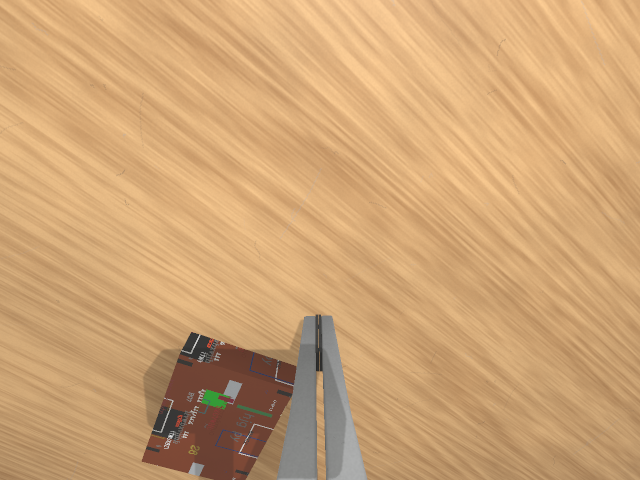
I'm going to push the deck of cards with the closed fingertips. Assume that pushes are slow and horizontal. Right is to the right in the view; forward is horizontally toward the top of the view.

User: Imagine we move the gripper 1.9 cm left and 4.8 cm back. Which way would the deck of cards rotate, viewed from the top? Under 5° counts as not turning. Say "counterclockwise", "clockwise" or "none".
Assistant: clockwise
